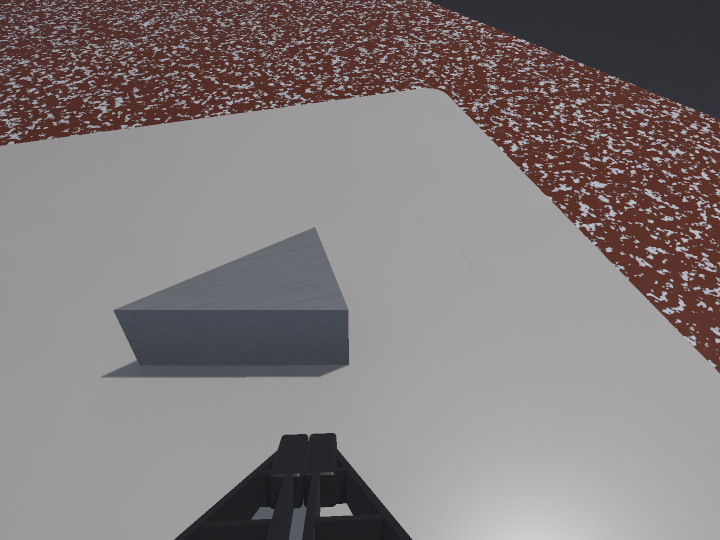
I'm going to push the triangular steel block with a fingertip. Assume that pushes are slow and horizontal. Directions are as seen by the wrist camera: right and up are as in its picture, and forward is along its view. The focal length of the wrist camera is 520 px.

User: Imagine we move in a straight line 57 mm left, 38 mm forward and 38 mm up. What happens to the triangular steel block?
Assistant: It slides, and turns clockwise by about 25° (seen from above).

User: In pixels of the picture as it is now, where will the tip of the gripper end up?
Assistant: (168, 310)
